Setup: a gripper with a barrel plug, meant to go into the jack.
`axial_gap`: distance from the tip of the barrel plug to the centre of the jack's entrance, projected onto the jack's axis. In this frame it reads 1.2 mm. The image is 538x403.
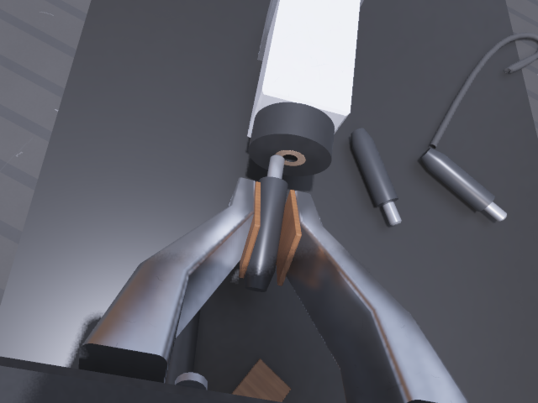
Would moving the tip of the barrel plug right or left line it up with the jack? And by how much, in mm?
5 mm right
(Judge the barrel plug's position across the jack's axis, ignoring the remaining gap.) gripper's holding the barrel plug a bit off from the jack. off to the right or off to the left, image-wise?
to the left
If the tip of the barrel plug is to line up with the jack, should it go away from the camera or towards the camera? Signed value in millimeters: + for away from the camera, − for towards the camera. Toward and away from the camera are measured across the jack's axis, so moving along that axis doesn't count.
1
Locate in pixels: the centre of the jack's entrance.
(290, 158)
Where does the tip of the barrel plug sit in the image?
(277, 157)
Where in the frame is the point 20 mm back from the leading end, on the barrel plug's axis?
(269, 206)
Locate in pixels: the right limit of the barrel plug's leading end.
(282, 158)
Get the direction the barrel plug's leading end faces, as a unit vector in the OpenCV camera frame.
[0.16, -0.91, 0.38]
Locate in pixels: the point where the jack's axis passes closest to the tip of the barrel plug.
(289, 160)
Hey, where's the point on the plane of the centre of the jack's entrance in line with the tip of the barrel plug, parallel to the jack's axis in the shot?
(278, 154)
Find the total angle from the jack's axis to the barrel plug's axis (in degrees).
0
